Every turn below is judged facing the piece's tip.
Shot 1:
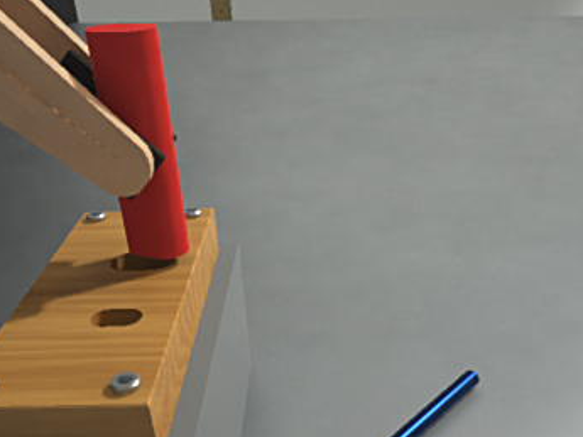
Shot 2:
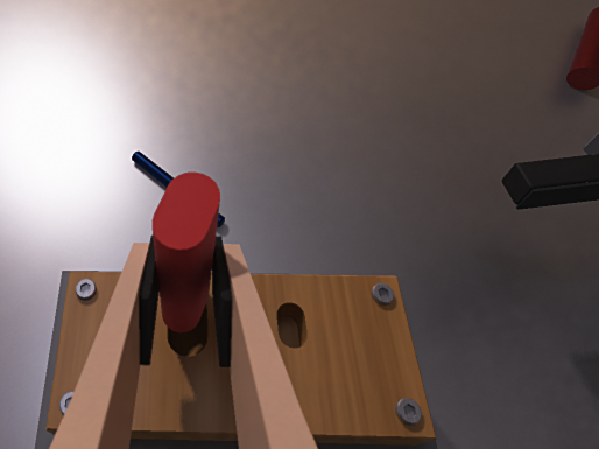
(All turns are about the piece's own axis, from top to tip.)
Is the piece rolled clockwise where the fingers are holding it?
No
